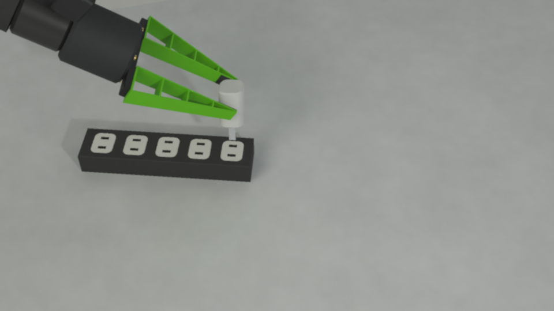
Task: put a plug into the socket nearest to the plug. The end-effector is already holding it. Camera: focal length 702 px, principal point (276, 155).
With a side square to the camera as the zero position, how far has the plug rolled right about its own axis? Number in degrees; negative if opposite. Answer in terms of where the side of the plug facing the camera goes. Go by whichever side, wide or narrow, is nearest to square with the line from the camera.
-8

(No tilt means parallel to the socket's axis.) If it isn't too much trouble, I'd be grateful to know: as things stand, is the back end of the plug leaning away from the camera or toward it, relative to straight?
Away

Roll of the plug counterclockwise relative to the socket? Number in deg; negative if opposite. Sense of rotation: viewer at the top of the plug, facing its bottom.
0

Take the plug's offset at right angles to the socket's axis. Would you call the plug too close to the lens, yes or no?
No

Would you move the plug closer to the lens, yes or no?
Yes
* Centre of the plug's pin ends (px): (233, 136)
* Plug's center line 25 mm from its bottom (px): (232, 114)
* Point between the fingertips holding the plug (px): (235, 100)
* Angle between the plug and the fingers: 60°
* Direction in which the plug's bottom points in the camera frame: [0.00, 0.81, 0.58]
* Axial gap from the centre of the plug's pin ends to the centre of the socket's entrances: 14 mm
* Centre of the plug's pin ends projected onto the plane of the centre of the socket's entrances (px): (233, 145)
